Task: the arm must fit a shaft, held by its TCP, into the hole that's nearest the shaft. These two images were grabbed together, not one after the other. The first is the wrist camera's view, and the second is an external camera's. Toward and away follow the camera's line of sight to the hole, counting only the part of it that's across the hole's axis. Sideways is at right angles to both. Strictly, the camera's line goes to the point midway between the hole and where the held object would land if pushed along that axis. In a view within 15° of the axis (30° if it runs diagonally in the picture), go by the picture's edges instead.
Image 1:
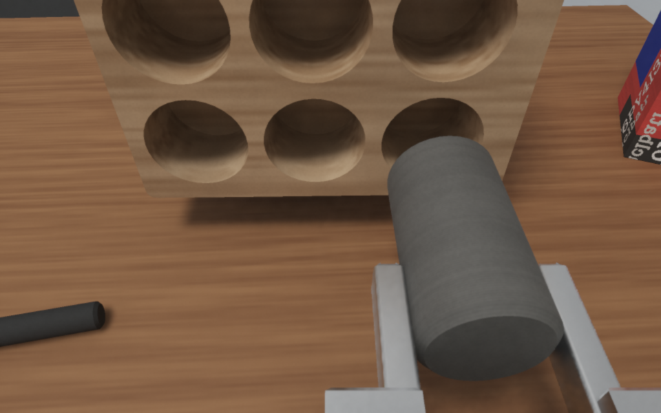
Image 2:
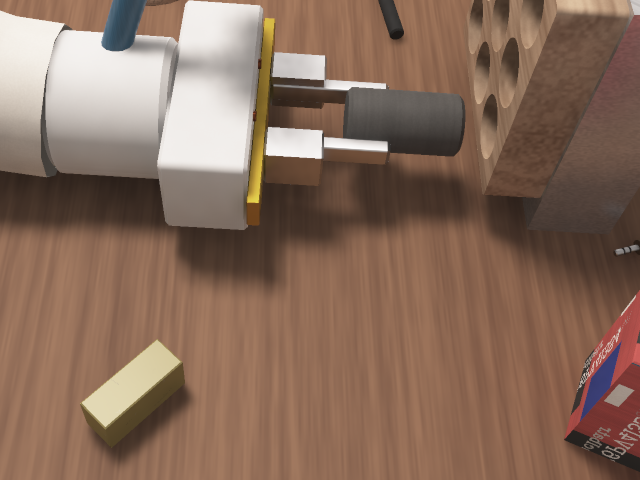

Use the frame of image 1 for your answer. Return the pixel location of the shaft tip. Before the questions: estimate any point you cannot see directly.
(438, 175)

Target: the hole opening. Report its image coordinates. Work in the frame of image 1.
(432, 142)

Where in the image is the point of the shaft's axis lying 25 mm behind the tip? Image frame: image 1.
(456, 238)

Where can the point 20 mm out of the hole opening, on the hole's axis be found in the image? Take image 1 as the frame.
(444, 184)

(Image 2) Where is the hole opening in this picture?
(488, 126)

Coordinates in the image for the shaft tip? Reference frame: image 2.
(459, 125)

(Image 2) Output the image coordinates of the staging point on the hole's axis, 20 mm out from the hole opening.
(448, 124)

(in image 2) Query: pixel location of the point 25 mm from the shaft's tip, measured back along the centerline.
(409, 122)

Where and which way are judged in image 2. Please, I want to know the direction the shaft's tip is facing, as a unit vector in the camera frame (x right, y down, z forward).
[1.00, 0.06, 0.06]

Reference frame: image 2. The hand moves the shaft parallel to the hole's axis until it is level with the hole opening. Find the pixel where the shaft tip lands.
(488, 127)

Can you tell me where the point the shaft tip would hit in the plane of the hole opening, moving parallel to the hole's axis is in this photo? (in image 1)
(430, 145)

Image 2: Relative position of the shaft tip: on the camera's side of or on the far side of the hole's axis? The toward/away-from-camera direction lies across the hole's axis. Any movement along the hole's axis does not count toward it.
far side

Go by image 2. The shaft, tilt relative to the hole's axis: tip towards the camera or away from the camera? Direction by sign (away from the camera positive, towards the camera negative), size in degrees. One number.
0.0

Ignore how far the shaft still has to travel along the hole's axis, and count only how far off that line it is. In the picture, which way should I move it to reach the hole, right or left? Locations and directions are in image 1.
right

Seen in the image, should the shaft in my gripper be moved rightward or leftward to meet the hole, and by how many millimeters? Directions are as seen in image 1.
Rightward, 0.8 mm
